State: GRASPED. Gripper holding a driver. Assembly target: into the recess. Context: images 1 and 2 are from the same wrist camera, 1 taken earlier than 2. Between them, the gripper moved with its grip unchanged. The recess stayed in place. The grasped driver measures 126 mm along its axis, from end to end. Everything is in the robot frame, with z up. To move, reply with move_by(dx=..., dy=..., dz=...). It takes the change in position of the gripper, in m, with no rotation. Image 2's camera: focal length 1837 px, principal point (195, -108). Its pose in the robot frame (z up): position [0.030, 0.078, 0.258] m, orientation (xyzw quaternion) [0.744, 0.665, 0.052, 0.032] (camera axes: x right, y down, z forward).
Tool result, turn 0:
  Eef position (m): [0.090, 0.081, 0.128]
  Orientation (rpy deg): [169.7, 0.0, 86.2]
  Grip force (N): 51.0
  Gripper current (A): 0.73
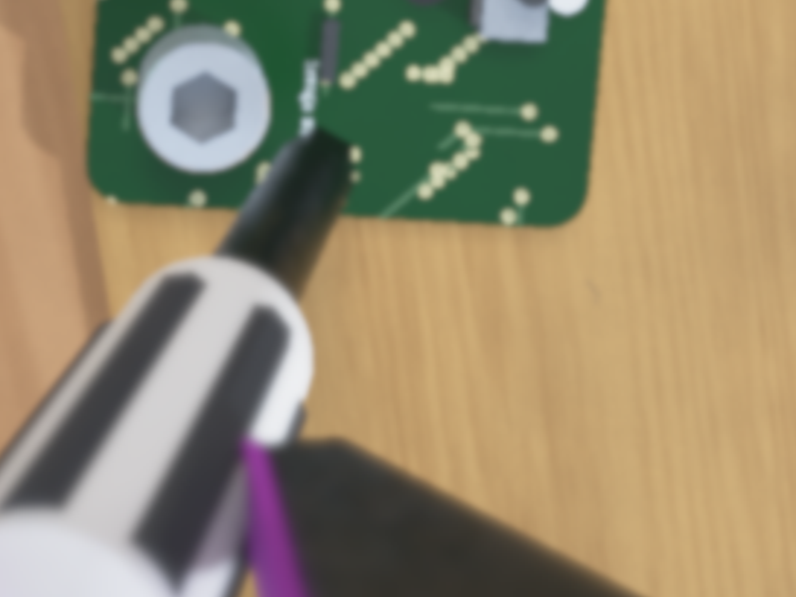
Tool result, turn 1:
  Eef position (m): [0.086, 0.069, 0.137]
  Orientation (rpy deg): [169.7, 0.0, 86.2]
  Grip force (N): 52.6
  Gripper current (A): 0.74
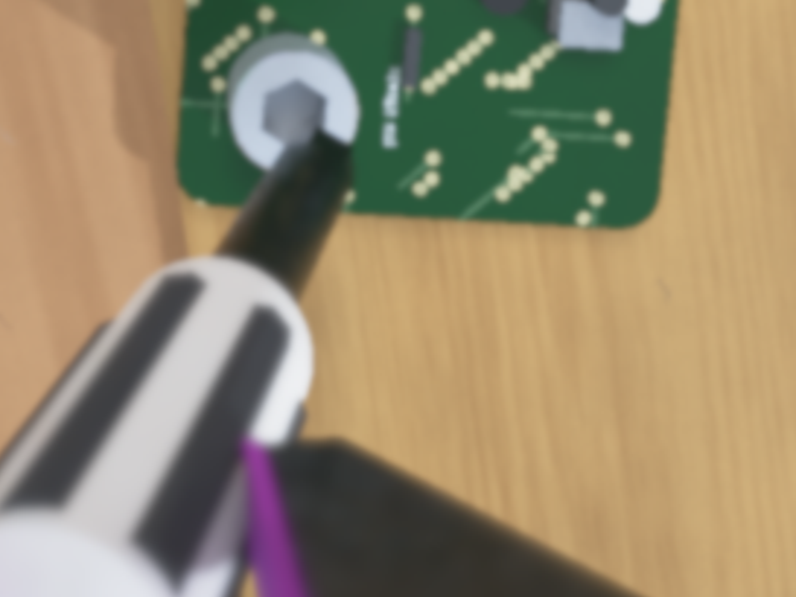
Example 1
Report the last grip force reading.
52.6 N

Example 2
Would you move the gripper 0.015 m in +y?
move_by(dx=0.000, dy=0.015, dz=0.000)

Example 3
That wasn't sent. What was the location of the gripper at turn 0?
[0.090, 0.081, 0.128]

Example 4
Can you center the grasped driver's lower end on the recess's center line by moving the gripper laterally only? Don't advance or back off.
move_by(dx=-0.001, dy=-0.001, dz=0.000)
